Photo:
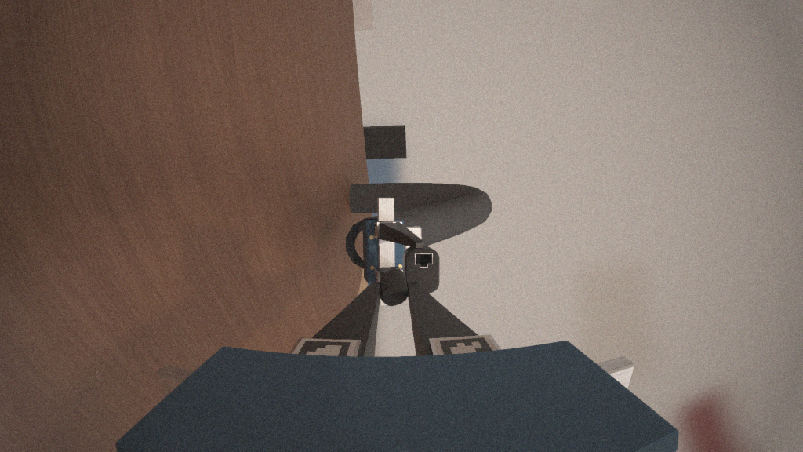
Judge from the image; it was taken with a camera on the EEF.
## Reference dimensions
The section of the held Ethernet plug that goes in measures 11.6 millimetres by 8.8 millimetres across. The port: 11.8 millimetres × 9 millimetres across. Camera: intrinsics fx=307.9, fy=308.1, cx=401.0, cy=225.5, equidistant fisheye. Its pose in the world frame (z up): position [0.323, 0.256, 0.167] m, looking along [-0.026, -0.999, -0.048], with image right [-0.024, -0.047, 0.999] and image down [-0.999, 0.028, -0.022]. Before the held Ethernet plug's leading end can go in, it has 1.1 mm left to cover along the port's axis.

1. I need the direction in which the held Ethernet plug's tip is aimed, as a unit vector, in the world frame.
[0.05, -1.00, -0.07]
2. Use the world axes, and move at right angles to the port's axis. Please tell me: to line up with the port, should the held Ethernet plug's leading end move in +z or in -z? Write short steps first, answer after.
Move right ≈ 21.5 mm, along [-0.02, -0.10, 0.99]
Move down in the image ≈ -10.2 mm, along [-1.00, 0.00, -0.02]
z: 21.5 × 0.99 + -10.2 × -0.02 = 21.5 mm
=> +z
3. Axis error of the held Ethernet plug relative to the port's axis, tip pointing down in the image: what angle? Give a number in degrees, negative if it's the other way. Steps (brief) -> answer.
Tip at [393, 273]
50 mm back along its center line: [394, 294]
If it were straight, that would be at [396, 290]
The difference has a component of 4.1 px down in the image
At about 1.78 px/mm, that's 4.1 / 1.78 = 2.3 mm
Its tail end leans asin(2.3 / 50) = 3° that way, so its tip points up in the image
=> -3
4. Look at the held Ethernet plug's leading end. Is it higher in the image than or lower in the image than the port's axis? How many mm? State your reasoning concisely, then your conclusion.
Tip at [393, 273], port at [423, 259]
Gap along the axis ≈ 1.1 mm
Pushed straight in, it lands at [393, 273]
Its miss has a component of 14.2 px down in the image
Scale that way ≈ 1.4 px/mm
Offset = 14.2 / 1.4 = 10.1 mm
=> lower, 10.1 mm
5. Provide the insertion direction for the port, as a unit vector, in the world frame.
[0.00, -0.99, -0.10]
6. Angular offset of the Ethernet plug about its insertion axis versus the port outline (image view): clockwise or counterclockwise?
counterclockwise
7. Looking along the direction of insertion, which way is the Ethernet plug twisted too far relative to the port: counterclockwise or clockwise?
counterclockwise
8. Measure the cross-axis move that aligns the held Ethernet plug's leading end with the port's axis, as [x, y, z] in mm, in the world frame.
[9.7, -2.3, 21.6]
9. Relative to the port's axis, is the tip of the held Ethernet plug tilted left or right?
right
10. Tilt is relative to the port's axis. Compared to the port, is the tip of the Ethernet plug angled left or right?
Right.
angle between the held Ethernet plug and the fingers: 0°
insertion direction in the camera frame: [-0.06, -0.03, 1.00]
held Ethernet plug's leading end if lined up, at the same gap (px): [424, 259]
